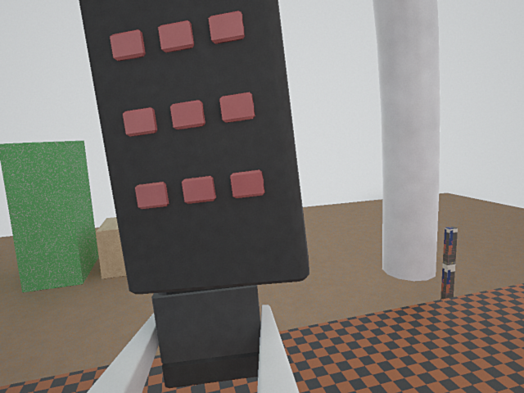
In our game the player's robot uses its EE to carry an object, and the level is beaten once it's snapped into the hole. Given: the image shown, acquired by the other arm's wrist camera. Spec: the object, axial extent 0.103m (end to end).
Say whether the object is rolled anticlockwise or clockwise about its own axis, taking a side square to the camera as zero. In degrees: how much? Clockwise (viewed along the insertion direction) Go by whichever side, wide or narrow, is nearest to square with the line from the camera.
16 degrees clockwise

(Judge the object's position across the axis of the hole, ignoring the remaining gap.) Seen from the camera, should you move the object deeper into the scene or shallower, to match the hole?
Deeper

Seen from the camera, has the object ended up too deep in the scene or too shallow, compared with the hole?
Too shallow

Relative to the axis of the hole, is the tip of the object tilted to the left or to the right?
Right

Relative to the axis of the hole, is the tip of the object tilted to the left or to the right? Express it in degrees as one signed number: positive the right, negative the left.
2

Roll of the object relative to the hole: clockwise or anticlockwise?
Clockwise

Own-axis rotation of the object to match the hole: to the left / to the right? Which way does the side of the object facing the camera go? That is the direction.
Right

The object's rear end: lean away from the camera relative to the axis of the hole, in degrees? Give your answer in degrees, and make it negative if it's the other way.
5

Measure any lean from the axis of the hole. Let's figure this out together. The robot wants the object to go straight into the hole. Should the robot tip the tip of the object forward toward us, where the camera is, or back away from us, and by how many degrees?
Back away from us, 5 degrees.
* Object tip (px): [224, 274]
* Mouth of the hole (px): [206, 281]
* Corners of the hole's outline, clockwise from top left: [165, 277], [250, 267], [253, 285], [156, 296]
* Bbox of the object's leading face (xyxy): [131, 257, 305, 295]
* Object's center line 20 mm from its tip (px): [208, 169]
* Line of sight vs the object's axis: 71 degrees
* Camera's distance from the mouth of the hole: 13.0 cm
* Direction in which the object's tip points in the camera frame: [0.13, 0.99, 0.10]
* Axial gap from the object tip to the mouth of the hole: 26.7 mm
